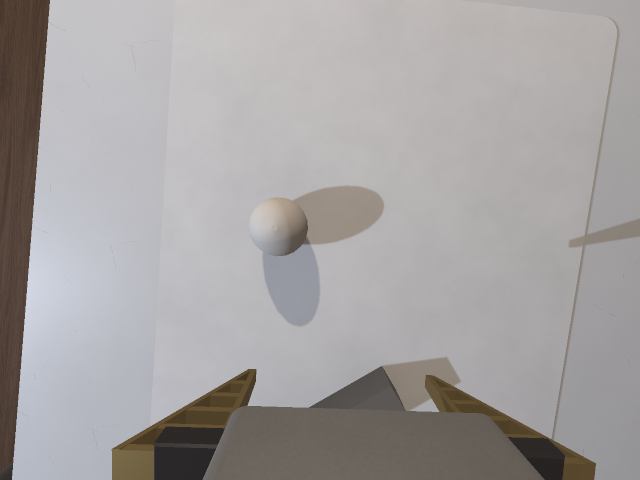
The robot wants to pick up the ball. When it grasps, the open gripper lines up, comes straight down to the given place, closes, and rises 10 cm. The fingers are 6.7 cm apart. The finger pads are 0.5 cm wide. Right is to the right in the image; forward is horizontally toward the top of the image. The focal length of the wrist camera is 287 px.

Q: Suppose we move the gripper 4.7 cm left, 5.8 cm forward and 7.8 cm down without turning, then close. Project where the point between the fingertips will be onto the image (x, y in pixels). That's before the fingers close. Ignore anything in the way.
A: (259, 226)

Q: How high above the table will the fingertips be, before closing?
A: 3.6 cm

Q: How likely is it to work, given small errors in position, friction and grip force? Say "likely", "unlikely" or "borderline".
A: unlikely

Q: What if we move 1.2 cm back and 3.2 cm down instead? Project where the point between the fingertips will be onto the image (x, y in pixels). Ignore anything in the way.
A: (335, 367)

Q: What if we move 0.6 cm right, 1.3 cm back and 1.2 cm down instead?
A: (351, 391)
